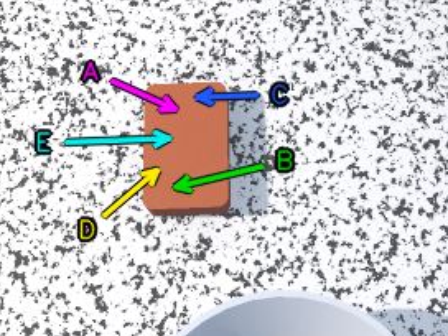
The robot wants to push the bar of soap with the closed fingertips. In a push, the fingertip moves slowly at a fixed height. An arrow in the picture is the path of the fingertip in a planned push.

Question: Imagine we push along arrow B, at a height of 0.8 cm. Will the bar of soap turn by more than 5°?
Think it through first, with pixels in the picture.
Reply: The push goes from (261, 166) to (176, 187).
In the picture, it goes mostly left.
The center of mass is at (187, 148).
The push's line passes below the center of mass.
Pushing left, below the center of mass, turns it clockwise.
Answer: Yes
